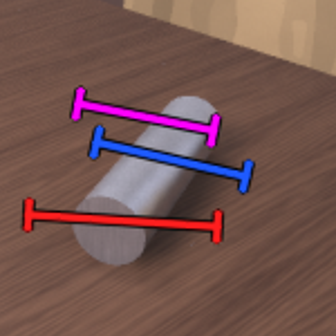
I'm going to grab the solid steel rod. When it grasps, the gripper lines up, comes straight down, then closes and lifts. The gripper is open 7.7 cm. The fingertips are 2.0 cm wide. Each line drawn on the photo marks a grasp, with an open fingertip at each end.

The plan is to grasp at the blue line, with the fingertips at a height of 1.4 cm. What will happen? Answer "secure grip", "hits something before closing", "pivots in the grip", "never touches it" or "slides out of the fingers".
secure grip
